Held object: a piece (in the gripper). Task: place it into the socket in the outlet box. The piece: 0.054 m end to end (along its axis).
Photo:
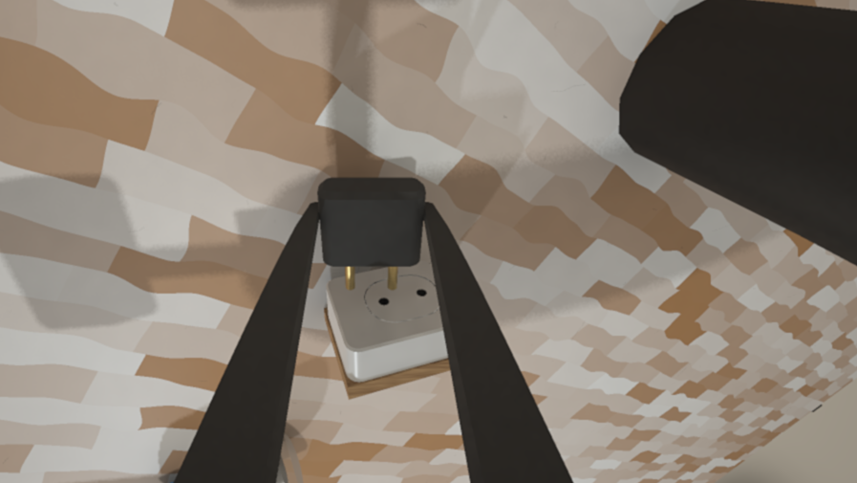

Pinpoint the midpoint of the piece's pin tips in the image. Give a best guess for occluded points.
(371, 287)

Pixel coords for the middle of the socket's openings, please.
(402, 297)

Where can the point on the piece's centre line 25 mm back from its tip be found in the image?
(371, 244)

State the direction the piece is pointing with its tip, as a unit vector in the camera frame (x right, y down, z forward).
[0.00, 0.82, 0.57]

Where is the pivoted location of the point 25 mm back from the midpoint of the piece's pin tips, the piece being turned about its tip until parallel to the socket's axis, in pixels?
(371, 243)

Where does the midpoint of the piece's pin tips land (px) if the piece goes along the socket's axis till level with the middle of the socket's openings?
(371, 299)

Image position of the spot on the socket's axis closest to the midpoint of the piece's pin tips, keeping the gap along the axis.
(403, 284)

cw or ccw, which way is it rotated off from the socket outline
cw

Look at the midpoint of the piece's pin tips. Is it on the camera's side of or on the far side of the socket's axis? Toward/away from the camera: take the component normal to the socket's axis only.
Camera's side

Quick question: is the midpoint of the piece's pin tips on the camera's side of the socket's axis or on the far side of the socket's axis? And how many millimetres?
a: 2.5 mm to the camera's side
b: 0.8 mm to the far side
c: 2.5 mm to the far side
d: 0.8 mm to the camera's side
a

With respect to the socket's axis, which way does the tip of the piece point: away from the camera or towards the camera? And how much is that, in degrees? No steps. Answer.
1.1 deg away

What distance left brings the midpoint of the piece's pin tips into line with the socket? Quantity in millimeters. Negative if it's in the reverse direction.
-14.7
